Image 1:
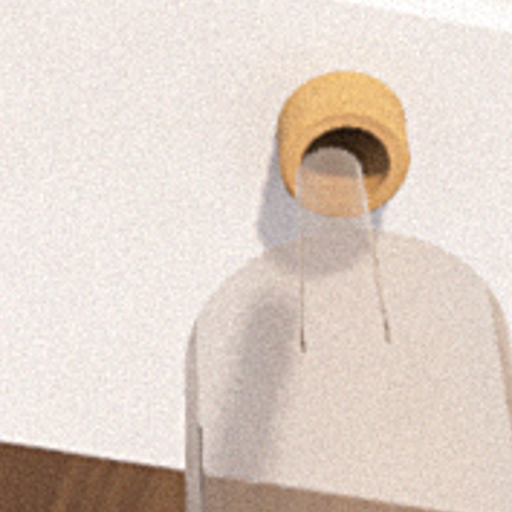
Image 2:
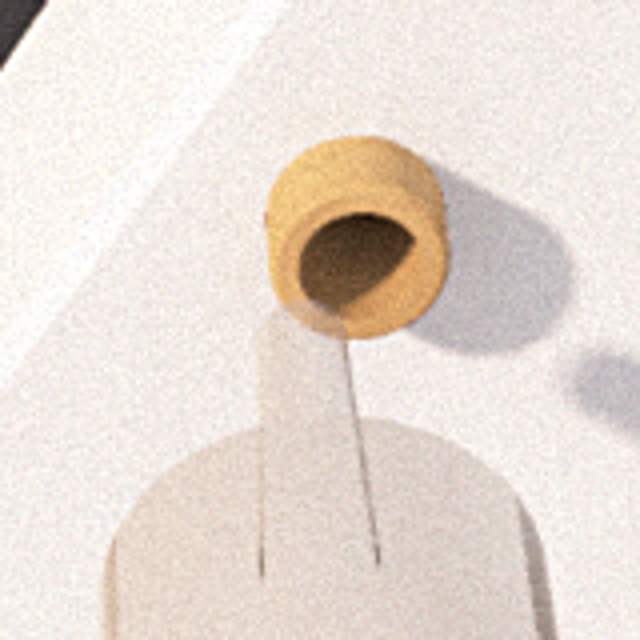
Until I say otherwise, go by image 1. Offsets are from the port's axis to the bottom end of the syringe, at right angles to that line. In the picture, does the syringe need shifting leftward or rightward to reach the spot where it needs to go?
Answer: It needs shifting rightward.
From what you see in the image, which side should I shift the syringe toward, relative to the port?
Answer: The right
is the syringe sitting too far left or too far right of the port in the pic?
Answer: too far left
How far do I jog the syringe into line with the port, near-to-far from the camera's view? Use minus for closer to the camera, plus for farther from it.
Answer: +3.1 mm
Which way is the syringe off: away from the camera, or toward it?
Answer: toward
